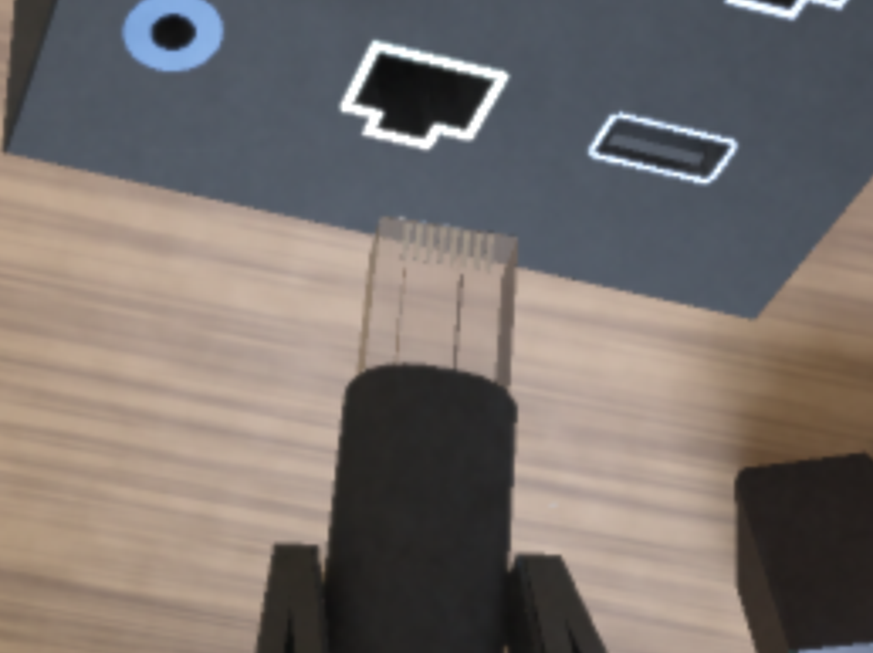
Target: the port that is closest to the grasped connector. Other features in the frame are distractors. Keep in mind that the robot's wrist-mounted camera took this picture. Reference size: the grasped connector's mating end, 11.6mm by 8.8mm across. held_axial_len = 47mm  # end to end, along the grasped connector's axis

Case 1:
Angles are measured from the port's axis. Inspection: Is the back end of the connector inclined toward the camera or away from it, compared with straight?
The back end is inclined 12° away from the camera.

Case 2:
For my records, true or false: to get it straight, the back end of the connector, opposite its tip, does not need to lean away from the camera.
True

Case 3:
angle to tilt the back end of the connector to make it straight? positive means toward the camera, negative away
+12°

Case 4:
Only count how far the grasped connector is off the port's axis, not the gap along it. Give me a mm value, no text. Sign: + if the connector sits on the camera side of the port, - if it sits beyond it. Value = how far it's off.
-1.3

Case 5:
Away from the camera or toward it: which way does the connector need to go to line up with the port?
toward

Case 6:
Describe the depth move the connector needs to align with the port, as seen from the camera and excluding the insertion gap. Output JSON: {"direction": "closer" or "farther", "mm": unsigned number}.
{"direction": "closer", "mm": 1.3}

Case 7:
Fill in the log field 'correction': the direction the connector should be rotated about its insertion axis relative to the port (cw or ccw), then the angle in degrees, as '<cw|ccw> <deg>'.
cw 14

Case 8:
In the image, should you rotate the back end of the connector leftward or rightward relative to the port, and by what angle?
Rightward, 13°

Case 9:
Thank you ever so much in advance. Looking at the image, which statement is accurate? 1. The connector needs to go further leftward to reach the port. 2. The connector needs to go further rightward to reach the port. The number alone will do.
2

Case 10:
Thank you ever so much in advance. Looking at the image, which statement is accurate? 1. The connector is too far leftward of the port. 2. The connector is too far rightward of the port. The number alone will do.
1

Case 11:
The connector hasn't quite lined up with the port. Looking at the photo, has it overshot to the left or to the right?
It has overshot to the left.
